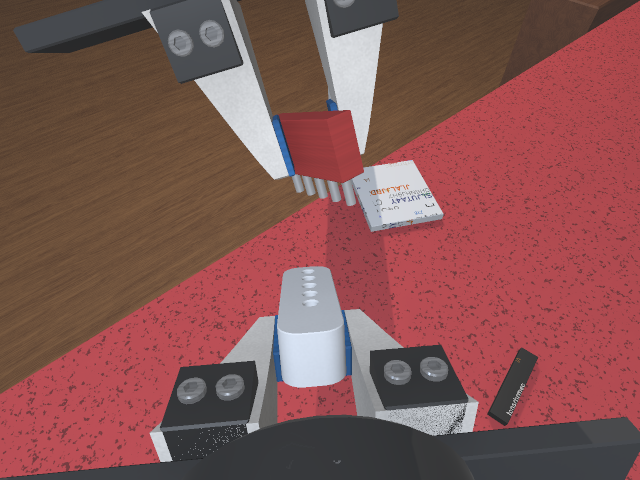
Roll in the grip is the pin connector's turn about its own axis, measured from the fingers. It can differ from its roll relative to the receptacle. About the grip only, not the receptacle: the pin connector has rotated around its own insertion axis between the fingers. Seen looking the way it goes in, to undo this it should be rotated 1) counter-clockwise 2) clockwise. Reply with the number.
2
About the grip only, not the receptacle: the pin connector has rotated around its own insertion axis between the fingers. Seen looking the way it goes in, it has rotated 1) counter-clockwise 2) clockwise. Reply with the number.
1
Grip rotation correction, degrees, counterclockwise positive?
-31°
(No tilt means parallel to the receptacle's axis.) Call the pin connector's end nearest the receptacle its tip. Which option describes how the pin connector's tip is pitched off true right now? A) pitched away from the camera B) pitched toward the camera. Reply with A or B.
A
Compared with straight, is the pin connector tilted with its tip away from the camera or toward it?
It's tilted with its tip away from the camera.
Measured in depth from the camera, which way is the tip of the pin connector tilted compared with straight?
Away from the camera
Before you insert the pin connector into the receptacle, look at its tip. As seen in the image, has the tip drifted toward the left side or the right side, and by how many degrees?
The right side, 12 degrees
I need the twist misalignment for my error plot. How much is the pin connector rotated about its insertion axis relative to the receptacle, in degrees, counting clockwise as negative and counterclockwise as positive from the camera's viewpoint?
31°
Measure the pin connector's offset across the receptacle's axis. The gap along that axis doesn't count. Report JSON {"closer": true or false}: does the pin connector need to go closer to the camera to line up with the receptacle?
{"closer": true}
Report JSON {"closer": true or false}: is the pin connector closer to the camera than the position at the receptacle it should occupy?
{"closer": false}
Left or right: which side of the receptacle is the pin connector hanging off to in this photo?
right
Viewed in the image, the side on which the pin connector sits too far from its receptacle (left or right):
Right
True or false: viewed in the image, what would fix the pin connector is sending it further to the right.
False
